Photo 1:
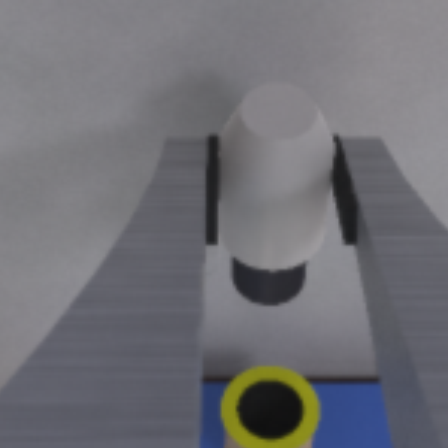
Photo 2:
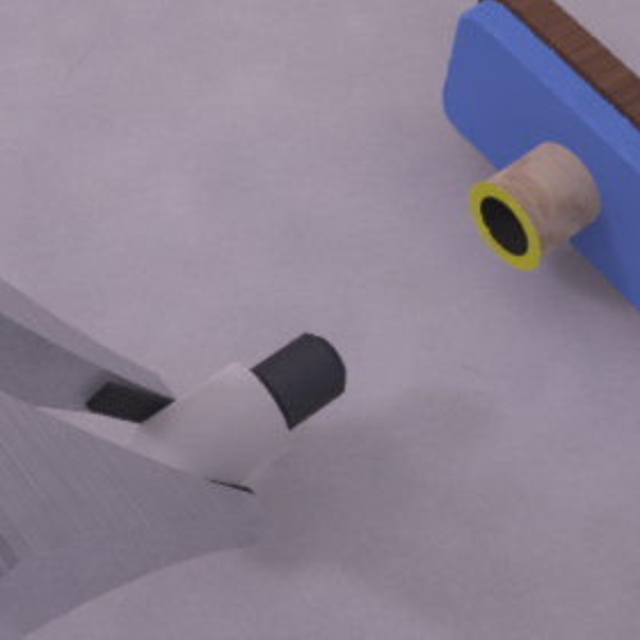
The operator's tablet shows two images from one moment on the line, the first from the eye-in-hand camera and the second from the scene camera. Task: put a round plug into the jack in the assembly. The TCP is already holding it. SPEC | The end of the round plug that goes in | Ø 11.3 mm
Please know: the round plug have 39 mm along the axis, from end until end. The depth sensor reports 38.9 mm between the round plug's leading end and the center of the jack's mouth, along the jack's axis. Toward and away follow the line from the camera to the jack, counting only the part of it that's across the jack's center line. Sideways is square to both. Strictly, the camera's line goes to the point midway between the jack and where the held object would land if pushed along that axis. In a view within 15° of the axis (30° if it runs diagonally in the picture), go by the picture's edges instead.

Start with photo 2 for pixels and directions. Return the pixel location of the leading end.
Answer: (331, 357)

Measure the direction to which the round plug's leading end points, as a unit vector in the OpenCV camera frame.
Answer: [0.78, -0.46, 0.43]

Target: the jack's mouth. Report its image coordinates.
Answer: (504, 226)

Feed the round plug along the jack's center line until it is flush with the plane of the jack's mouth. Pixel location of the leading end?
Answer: (510, 232)

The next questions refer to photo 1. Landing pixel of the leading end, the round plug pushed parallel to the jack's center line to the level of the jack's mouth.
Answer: (261, 408)

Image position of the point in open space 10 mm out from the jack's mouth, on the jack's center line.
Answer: (272, 379)

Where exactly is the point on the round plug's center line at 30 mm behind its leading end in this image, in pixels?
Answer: (275, 155)

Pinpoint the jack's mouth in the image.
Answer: (270, 409)

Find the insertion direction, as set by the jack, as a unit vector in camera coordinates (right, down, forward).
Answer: [0.00, 0.70, 0.72]

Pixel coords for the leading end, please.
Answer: (267, 280)
